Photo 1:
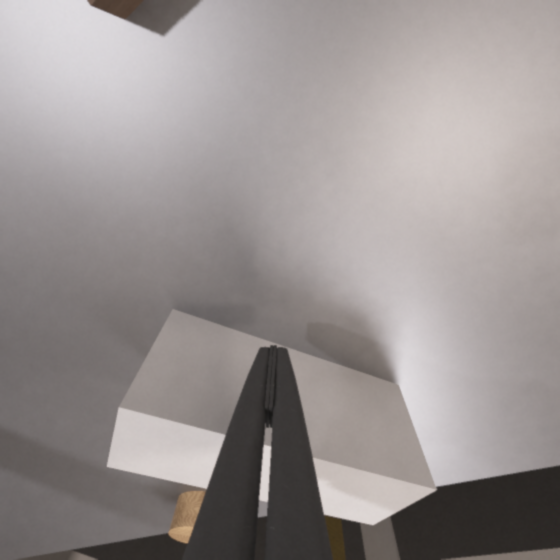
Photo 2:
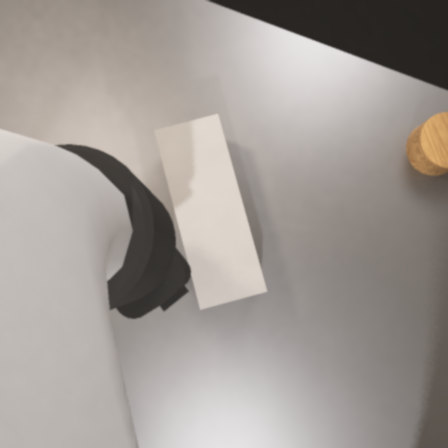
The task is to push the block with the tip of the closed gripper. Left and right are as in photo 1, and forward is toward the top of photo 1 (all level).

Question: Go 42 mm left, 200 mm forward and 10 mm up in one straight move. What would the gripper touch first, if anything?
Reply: Nothing
